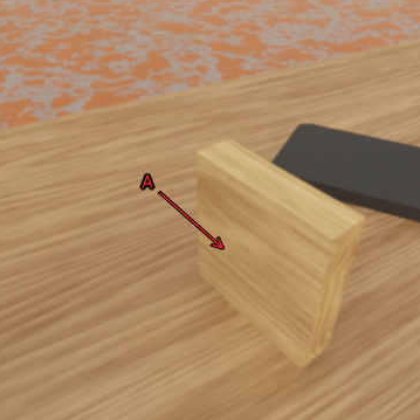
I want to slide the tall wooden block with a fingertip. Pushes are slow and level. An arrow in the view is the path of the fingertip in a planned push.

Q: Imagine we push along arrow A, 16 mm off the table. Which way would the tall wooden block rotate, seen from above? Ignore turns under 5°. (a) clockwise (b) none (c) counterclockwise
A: b
